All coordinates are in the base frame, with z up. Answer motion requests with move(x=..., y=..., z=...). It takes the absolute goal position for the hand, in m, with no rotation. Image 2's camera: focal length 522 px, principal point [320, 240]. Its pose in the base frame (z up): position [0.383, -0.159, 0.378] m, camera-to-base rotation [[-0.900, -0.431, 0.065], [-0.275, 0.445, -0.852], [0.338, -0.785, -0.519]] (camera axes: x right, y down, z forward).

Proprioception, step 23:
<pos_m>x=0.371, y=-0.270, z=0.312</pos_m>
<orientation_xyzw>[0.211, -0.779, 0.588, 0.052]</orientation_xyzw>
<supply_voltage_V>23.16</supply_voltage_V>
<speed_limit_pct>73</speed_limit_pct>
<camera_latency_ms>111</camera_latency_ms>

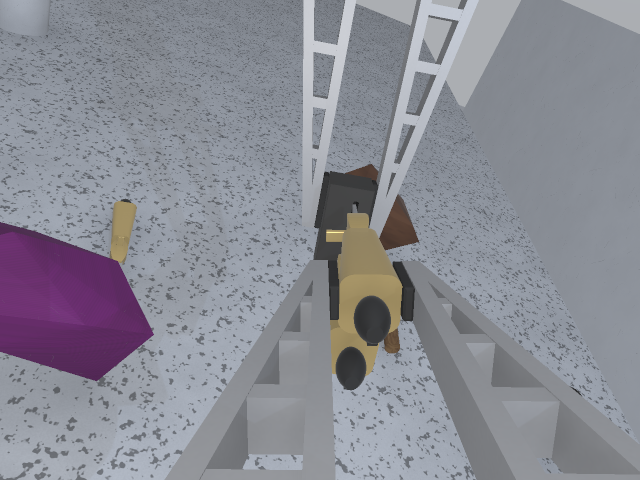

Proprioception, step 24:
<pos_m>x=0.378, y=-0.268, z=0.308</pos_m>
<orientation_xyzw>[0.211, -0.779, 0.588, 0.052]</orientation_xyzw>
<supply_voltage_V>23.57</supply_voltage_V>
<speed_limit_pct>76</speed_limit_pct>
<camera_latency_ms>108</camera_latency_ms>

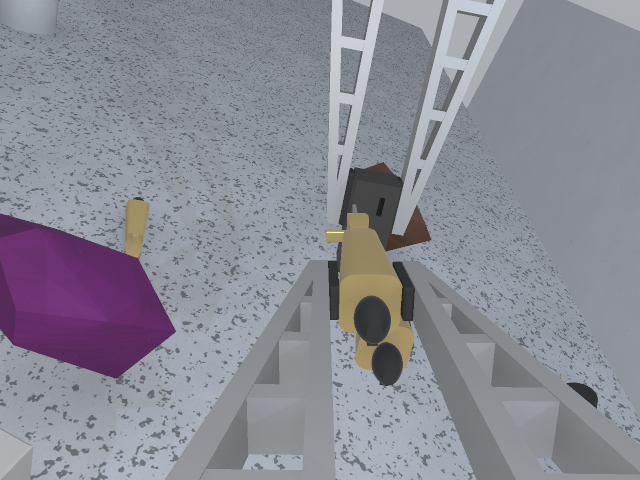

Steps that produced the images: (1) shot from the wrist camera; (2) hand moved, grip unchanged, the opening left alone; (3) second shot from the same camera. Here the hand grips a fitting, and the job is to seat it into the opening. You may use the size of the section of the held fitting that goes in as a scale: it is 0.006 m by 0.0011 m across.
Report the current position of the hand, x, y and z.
x=0.378, y=-0.268, z=0.308

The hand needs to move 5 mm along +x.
move(x=0.383, y=-0.268, z=0.308)
